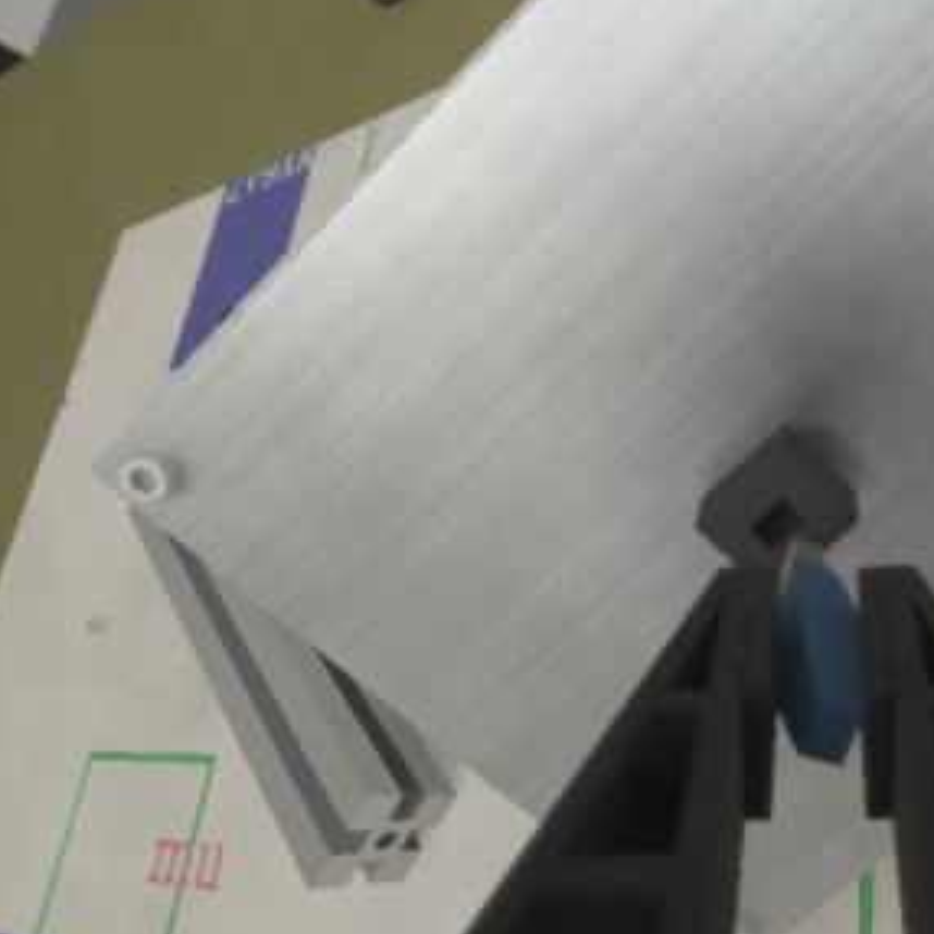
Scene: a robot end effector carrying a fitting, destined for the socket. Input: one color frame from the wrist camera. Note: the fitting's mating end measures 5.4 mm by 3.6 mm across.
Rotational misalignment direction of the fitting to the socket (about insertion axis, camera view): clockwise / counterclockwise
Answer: counterclockwise

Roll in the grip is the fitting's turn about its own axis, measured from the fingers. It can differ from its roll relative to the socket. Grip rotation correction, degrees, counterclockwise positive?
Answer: +20°

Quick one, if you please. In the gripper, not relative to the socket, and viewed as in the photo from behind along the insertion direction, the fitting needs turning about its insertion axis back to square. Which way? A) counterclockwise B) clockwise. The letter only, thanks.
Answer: A

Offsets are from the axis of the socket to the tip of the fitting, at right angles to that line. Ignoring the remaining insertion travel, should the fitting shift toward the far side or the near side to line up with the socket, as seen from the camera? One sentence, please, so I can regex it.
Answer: It should shift toward the near side.

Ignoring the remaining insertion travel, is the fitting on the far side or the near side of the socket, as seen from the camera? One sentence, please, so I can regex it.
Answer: It is on the far side.

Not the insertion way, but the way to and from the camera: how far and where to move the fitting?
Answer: 4.3 mm closer to the camera

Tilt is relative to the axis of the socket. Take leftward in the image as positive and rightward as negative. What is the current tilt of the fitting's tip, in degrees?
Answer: 4°

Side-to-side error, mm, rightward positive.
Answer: 3.1 mm

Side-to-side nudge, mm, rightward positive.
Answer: -3.1 mm

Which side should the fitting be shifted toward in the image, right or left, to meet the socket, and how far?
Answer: Left, 3.1 mm

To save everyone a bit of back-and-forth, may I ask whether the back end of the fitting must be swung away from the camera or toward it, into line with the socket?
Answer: Away

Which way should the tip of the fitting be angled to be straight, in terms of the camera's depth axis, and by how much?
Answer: Toward the camera, 6°
